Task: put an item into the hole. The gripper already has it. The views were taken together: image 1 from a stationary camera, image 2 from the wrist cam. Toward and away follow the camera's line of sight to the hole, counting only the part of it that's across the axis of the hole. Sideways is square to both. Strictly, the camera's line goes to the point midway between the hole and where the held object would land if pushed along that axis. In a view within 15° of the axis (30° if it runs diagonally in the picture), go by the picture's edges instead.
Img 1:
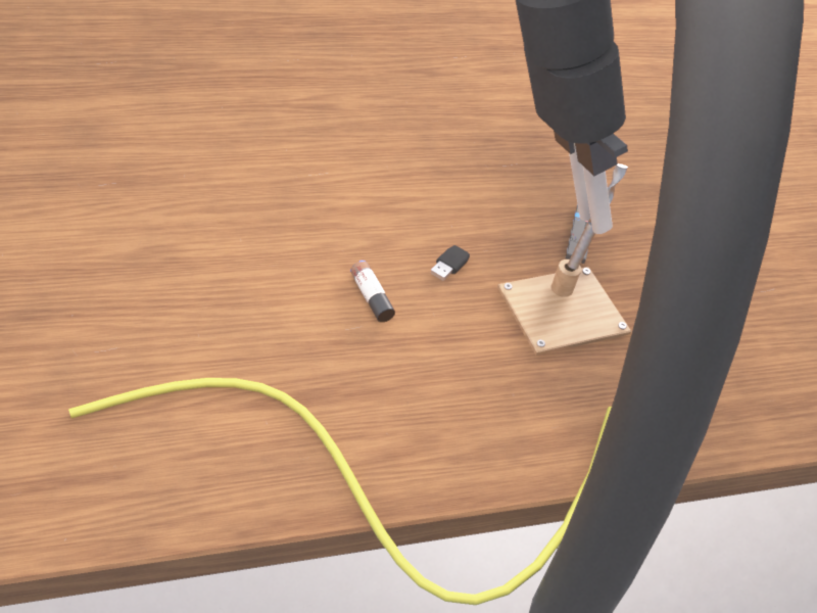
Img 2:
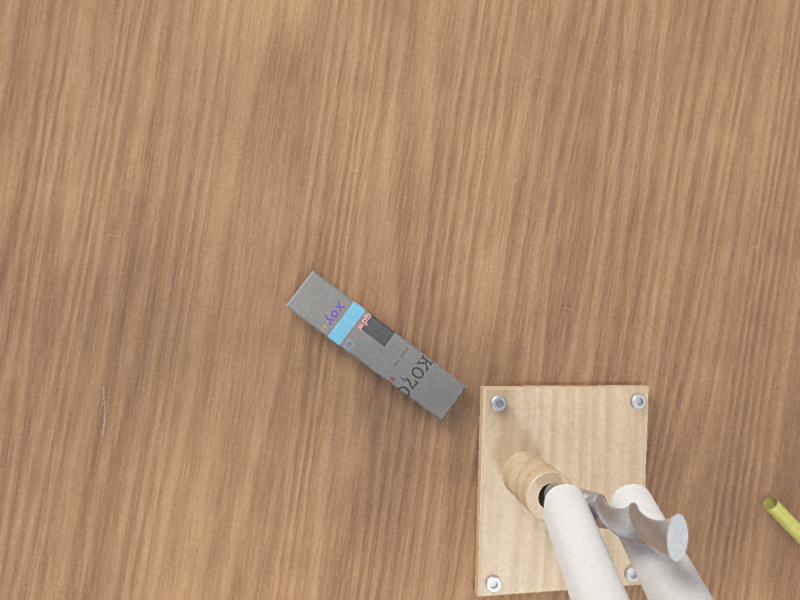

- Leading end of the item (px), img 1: (572, 267)
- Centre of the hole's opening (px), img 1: (570, 267)
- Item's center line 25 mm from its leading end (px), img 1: (586, 238)
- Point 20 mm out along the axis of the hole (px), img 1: (577, 247)
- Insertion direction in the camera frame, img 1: [-0.13, 0.66, 0.74]
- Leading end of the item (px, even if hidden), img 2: (556, 495)
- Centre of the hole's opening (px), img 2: (550, 496)
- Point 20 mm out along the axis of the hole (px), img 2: (579, 521)
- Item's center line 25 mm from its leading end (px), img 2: (579, 503)
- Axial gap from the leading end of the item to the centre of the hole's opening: 1 mm
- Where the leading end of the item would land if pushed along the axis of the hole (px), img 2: (554, 494)
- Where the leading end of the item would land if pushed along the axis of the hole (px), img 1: (571, 268)

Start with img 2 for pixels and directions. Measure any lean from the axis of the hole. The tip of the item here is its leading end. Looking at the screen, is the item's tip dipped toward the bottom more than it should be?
Yes

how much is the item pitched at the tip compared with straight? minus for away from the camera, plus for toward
-18°

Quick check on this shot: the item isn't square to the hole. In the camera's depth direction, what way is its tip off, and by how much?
Away from the camera, 18°
